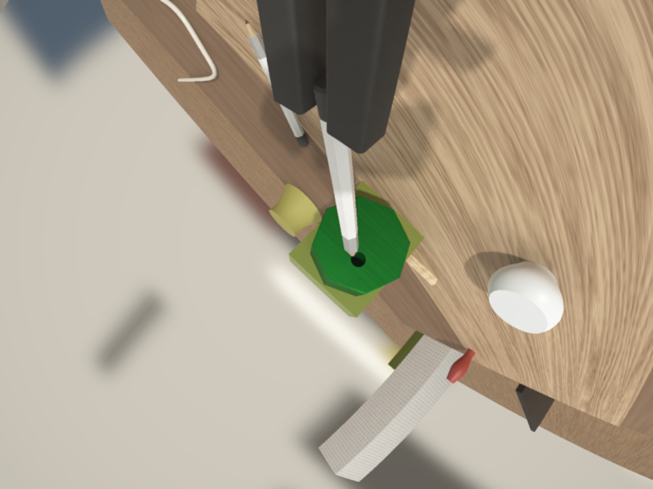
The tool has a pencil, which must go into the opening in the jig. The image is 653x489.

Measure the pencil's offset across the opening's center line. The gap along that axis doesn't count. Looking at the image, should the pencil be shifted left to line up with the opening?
No
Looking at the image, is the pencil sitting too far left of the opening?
Yes
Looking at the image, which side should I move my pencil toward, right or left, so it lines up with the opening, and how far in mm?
Right, 4 mm
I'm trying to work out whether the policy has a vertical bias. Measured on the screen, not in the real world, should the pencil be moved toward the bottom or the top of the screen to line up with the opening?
Bottom
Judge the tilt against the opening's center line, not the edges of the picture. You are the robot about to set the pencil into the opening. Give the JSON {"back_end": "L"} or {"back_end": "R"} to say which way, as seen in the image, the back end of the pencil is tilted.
{"back_end": "L"}
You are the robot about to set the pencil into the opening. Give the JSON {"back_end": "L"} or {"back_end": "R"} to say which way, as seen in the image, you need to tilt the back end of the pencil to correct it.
{"back_end": "R"}
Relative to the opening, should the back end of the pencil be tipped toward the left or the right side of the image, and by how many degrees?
Toward the right side, 12.8 degrees
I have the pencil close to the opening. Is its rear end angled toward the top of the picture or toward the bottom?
Top
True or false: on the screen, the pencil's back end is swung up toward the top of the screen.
True
